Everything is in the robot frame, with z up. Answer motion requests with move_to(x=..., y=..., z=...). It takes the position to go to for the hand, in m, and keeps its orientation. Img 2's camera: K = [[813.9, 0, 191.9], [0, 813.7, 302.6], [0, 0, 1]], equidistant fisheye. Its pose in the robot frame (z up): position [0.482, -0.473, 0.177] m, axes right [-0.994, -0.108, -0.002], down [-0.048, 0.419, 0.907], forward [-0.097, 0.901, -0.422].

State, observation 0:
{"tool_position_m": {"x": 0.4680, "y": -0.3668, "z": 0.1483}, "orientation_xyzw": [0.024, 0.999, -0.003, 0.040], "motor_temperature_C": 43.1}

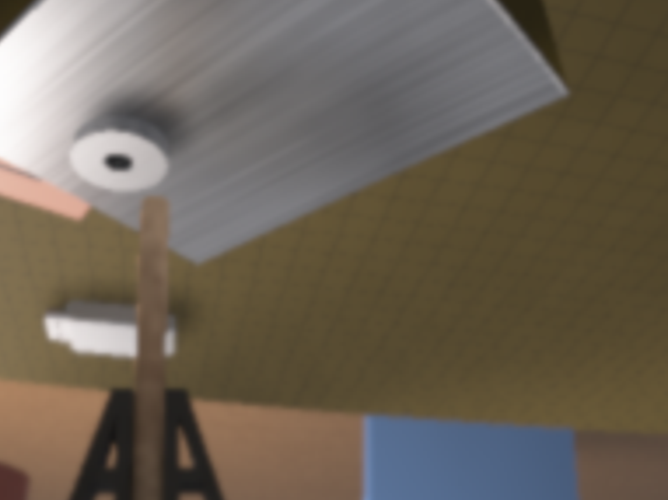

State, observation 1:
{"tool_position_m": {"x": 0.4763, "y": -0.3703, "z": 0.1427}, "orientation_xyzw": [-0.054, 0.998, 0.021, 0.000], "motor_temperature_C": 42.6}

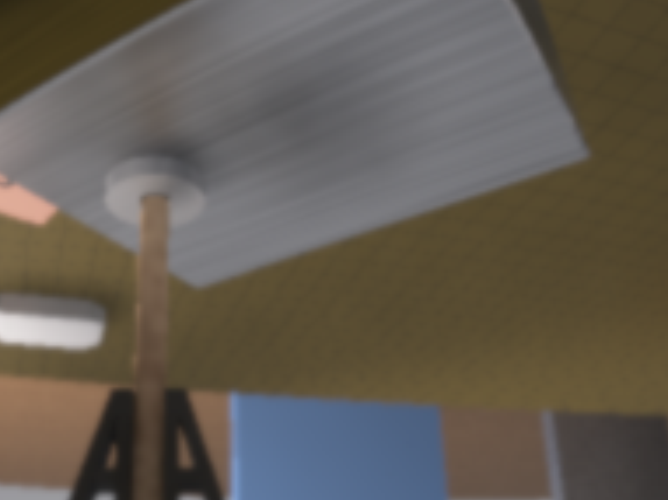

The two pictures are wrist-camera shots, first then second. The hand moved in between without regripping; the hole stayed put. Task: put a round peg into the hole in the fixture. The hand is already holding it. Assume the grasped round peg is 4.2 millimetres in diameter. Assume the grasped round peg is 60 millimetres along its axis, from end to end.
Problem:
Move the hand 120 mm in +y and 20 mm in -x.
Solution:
move_to(x=0.4563, y=-0.2503, z=0.1427)
